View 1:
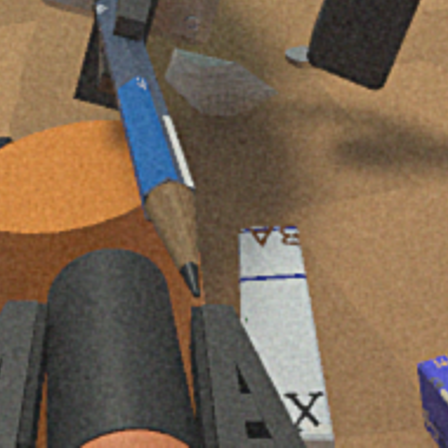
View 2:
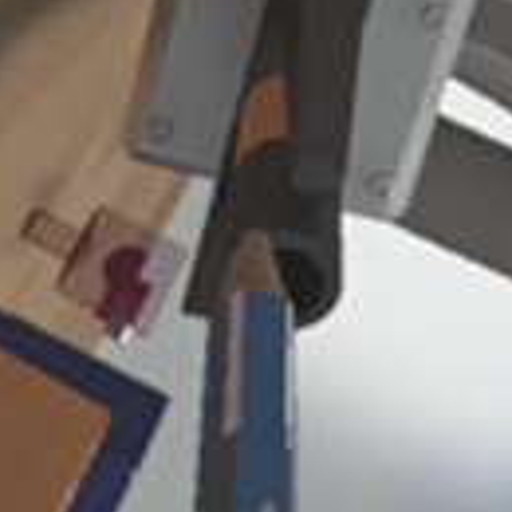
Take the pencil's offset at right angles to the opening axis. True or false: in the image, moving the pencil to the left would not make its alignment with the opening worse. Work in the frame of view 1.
True
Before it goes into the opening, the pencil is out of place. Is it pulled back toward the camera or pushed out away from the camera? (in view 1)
Pushed out
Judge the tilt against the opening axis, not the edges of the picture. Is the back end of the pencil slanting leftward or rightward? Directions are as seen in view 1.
It slants leftward.
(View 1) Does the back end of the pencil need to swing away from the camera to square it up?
Yes
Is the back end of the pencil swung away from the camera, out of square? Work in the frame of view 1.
No
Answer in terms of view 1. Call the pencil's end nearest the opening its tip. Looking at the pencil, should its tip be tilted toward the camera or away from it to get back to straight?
toward
